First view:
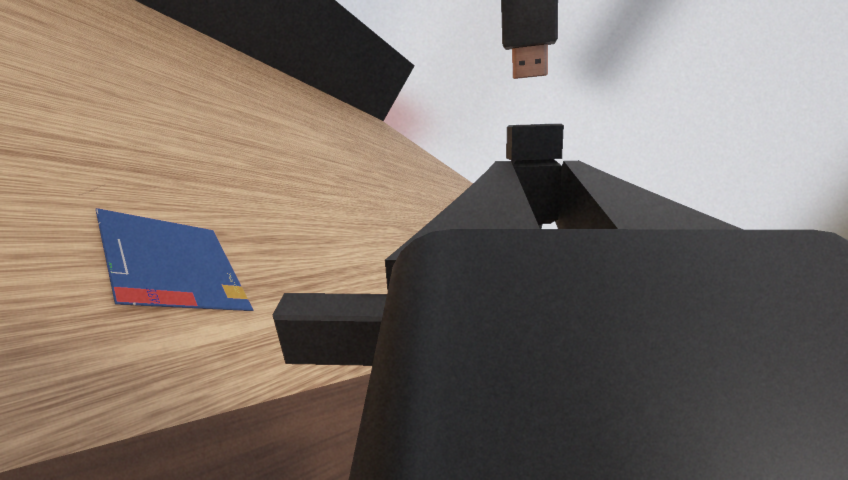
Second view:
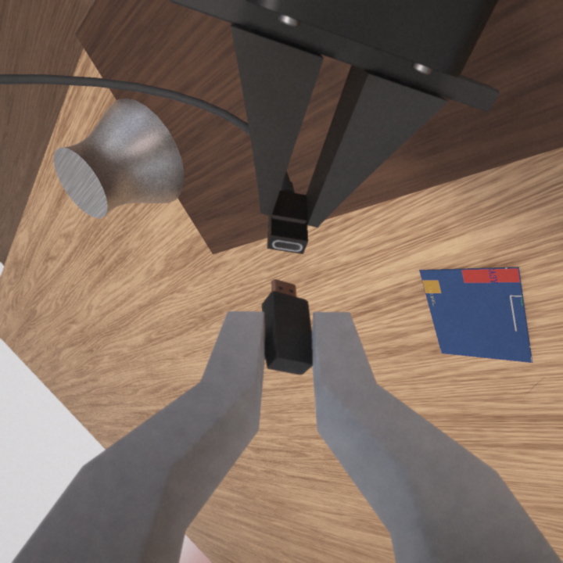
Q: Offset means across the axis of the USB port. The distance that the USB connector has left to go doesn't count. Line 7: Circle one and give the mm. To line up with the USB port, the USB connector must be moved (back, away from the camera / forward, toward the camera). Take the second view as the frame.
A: Forward, toward the camera, 5 mm

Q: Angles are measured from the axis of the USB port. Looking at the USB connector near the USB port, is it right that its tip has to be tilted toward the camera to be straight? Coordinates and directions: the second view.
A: Yes

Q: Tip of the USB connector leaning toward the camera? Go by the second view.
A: No

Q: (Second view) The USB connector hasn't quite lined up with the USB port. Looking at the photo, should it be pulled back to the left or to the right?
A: It should be pulled back to the right.

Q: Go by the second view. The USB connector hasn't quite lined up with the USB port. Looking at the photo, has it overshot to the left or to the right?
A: It has overshot to the left.

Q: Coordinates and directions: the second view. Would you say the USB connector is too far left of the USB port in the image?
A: Yes

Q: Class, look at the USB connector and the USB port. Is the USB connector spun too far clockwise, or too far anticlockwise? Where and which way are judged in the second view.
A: clockwise

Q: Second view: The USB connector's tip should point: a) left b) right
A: b

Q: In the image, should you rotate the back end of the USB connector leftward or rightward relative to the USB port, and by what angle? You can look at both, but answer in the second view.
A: Leftward, 3.7°

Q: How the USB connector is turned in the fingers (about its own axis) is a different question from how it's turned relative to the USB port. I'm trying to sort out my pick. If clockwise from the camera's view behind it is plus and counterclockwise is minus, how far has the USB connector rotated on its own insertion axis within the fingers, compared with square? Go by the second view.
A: 27.7°

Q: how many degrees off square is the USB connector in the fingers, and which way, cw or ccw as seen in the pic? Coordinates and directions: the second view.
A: 27.7° cw
